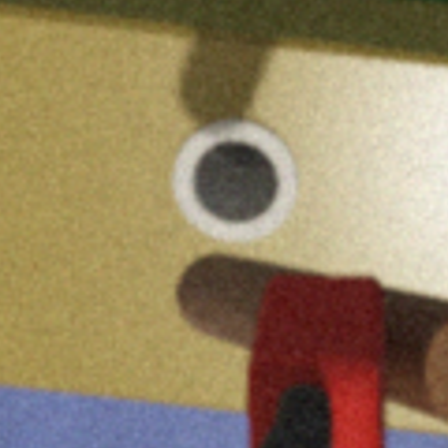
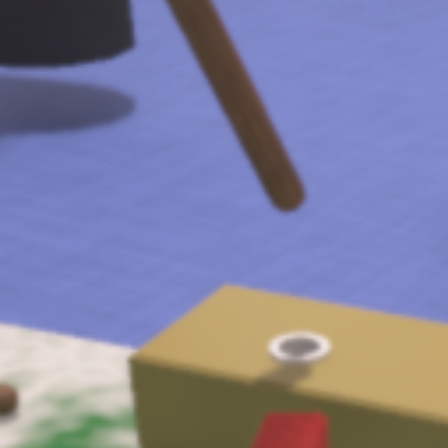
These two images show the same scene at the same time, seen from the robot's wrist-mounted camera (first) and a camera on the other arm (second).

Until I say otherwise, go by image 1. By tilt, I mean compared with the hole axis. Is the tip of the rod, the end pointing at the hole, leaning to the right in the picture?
No
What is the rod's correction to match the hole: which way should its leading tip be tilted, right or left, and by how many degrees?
Right, 12 degrees
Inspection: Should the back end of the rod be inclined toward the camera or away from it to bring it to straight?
The back end should be inclined 20° away from the camera.
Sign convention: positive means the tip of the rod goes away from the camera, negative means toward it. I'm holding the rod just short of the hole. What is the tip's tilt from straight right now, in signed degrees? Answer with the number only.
20
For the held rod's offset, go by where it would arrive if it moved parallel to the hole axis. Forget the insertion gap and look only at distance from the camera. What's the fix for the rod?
Move it toward the camera.
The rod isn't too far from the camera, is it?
Yes, it is.
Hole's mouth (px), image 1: (235, 182)
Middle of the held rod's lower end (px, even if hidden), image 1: (209, 292)
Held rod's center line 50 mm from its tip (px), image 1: (358, 334)
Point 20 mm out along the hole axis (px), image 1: (216, 244)
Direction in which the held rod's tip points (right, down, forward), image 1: [-0.30, -0.10, 0.95]
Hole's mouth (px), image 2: (299, 346)
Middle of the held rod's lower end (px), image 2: (294, 208)
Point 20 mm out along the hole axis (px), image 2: (294, 254)
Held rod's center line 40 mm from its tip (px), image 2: (197, 18)
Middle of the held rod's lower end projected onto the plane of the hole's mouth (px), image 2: (301, 342)
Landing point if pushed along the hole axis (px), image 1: (237, 198)
